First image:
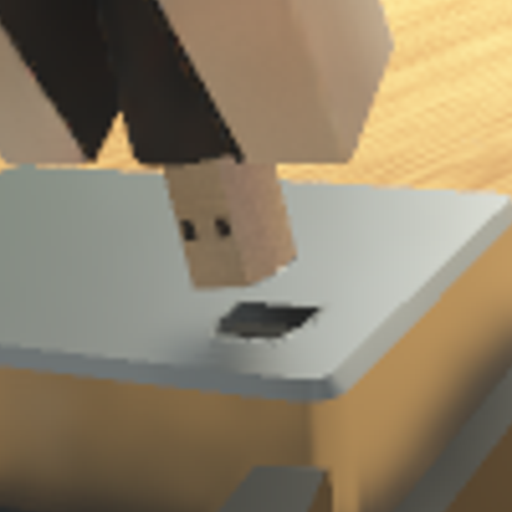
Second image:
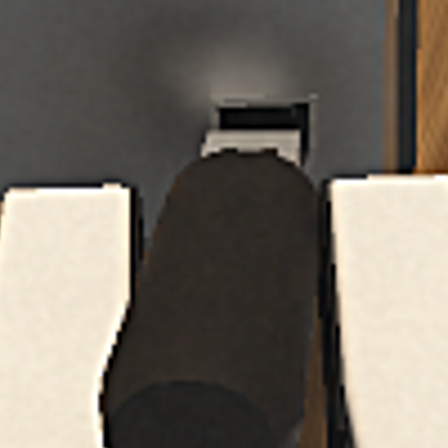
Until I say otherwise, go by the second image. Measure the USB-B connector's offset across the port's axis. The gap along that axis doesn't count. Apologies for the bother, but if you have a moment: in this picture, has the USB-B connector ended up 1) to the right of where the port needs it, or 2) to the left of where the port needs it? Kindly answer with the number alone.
2

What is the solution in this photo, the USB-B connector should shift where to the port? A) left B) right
B

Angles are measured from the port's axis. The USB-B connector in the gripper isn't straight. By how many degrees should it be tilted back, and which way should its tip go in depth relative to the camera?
2°, tip toward the camera

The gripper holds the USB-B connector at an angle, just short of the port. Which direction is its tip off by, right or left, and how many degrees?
Right, 8 degrees

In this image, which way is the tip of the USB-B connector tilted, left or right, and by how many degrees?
Right, 8 degrees

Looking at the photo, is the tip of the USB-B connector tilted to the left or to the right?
To the right.
